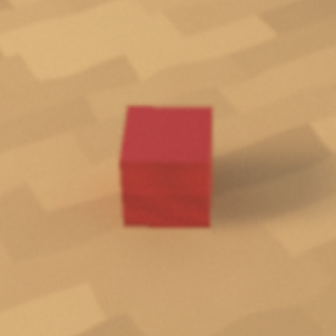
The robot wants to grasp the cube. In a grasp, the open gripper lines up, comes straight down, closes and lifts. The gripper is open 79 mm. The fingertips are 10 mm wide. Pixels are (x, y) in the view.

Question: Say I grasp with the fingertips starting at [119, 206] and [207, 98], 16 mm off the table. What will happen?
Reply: It's held firmly, and lifts cleanly.
